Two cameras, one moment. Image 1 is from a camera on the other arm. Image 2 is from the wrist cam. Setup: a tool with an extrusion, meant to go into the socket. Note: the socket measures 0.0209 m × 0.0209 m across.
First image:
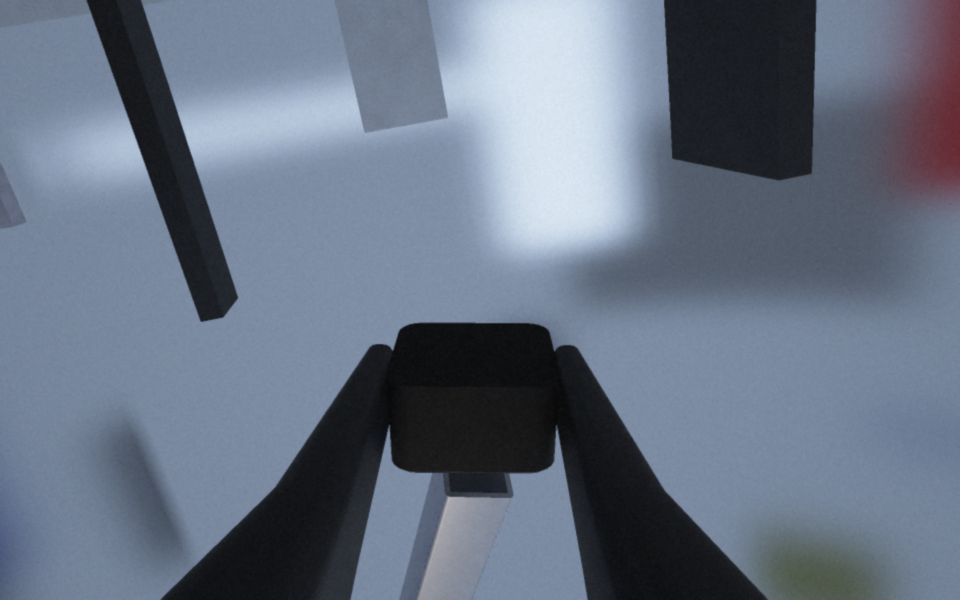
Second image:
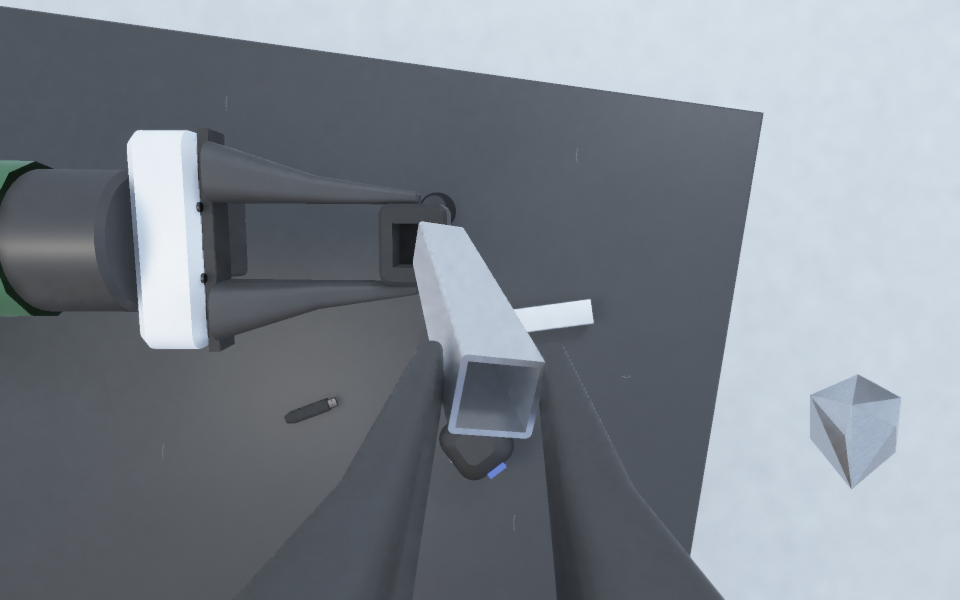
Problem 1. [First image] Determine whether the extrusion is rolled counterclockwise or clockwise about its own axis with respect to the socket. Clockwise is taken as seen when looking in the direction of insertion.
Clockwise
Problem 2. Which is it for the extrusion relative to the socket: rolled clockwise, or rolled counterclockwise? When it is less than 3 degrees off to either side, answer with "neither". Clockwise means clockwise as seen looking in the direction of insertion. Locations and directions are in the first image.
Clockwise
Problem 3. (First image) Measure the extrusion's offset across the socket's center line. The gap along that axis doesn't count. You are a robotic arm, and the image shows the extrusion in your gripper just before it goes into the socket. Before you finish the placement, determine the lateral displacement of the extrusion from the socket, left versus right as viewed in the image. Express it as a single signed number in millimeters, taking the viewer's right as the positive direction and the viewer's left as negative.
+1 mm
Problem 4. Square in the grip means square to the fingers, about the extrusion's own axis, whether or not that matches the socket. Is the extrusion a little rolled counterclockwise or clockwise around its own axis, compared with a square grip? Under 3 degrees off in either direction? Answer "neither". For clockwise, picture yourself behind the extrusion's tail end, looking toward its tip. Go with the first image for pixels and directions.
Clockwise
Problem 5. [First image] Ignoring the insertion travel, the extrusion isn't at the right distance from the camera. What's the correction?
Bring it closer to the camera.
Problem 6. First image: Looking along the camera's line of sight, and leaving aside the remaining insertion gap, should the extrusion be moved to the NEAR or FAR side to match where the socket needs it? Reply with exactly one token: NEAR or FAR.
NEAR
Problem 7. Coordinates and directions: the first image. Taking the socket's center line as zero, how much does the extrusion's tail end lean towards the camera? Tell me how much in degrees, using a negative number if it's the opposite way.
-12
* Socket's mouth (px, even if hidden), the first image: (472, 433)
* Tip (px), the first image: (475, 468)
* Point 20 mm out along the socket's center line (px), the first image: (472, 495)
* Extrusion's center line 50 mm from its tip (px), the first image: (445, 563)
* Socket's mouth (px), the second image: (414, 245)
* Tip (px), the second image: (438, 246)
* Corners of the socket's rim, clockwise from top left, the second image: (392, 223), (436, 223), (436, 268), (392, 267)
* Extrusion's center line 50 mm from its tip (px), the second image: (452, 283)
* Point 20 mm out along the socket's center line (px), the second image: (407, 247)
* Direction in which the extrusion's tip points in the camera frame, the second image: [-0.17, -0.34, 0.92]
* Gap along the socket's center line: 22 mm
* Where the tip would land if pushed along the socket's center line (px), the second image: (443, 244)
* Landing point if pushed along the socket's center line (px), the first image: (475, 404)
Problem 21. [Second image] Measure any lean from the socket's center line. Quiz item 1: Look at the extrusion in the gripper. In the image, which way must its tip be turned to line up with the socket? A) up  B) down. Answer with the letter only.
B
